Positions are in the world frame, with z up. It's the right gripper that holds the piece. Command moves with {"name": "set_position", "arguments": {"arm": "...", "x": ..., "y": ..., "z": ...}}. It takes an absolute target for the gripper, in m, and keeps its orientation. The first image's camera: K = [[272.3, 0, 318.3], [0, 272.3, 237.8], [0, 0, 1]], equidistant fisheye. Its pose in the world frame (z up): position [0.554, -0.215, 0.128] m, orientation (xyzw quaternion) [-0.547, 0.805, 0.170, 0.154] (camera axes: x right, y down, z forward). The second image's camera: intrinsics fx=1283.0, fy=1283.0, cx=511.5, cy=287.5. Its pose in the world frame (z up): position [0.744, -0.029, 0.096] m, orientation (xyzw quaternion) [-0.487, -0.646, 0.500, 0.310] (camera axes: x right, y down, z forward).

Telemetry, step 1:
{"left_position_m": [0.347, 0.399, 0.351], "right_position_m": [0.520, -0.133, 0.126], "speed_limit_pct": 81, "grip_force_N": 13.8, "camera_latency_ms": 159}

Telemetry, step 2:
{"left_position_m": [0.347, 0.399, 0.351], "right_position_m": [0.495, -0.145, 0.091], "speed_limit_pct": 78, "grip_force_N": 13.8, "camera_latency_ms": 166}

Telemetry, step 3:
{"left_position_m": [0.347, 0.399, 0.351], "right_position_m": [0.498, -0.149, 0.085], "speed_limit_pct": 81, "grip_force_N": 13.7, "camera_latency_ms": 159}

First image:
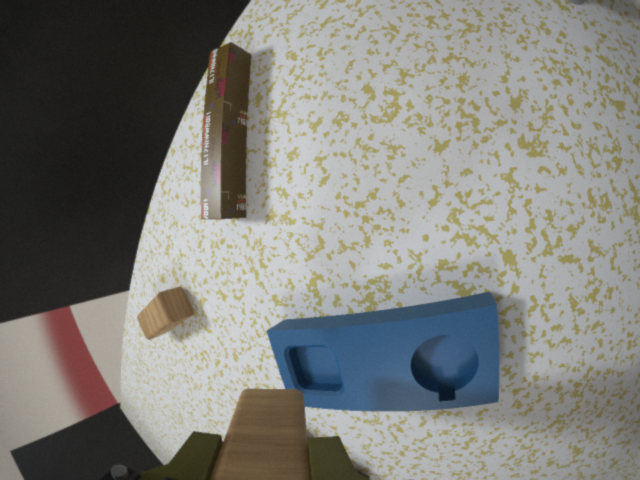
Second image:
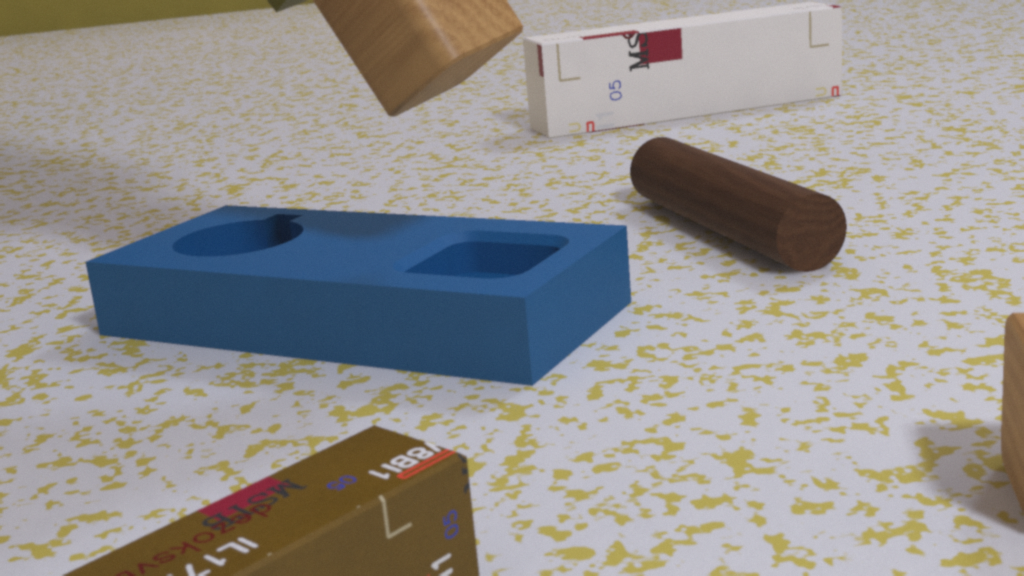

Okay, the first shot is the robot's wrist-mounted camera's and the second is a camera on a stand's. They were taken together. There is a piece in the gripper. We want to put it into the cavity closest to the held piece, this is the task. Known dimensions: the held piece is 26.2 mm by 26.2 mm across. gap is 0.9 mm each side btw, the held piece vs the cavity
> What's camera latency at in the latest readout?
159 ms

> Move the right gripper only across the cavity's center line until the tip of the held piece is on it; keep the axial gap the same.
{"name": "set_position", "arguments": {"arm": "right", "x": 0.497, "y": -0.148, "z": 0.085}}

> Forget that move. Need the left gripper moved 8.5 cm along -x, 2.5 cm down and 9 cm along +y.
{"name": "set_position", "arguments": {"arm": "left", "x": 0.262, "y": 0.489, "z": 0.326}}
